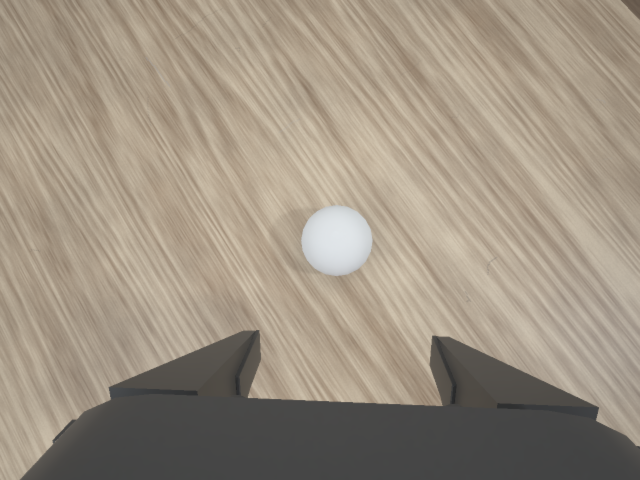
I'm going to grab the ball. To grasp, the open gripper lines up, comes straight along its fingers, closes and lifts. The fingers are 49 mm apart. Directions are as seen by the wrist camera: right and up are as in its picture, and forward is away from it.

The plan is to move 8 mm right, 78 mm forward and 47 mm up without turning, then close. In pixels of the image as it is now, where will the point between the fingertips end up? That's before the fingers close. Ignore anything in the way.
[349, 206]

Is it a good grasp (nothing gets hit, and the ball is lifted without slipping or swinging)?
No

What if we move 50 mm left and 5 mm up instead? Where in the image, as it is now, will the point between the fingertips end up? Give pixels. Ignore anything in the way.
[171, 329]

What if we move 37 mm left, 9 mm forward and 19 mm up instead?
[224, 277]

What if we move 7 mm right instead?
[368, 347]

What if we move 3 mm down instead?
[344, 357]
